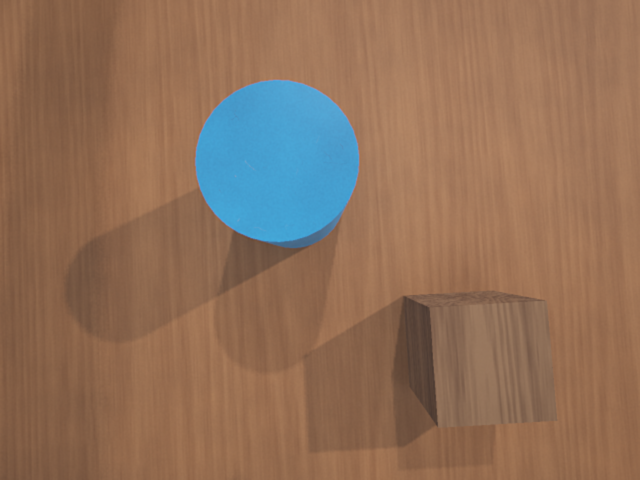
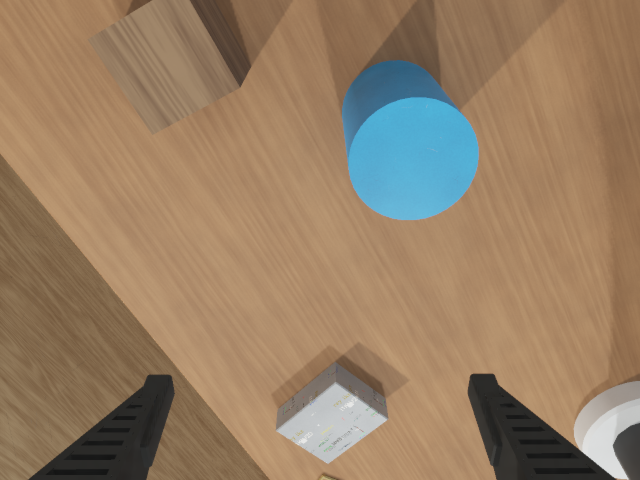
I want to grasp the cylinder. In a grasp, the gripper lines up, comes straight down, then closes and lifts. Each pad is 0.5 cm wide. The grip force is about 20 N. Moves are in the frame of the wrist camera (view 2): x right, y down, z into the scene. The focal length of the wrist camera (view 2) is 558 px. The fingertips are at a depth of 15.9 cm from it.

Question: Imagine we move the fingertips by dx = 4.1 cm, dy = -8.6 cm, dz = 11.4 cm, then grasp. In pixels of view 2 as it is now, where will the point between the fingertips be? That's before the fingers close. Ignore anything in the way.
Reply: (405, 148)

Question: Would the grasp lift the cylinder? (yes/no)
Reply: yes

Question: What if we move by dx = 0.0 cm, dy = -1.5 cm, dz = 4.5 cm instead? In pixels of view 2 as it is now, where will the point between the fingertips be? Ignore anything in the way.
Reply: (320, 311)

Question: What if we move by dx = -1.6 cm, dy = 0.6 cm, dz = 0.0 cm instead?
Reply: (265, 404)

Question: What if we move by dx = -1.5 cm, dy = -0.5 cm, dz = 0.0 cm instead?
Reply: (268, 364)

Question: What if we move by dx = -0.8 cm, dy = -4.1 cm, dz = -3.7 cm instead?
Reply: (286, 239)
